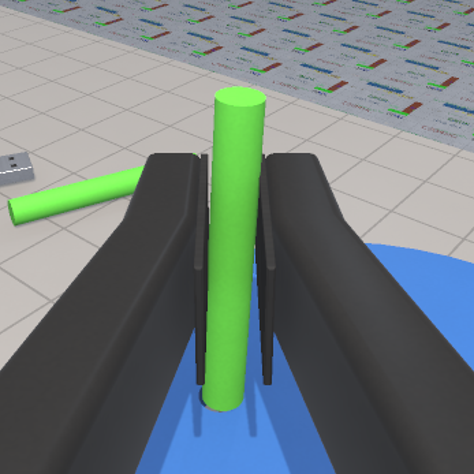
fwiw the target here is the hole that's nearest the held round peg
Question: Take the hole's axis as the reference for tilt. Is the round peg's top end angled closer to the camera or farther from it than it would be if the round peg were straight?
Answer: It's angled farther from the camera.
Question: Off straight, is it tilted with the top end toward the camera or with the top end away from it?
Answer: Top away
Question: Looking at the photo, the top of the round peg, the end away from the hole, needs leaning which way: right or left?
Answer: left
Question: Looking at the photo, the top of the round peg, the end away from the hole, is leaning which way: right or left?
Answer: right
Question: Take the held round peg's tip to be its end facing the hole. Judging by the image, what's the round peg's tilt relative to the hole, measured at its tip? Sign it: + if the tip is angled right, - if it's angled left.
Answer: -3°
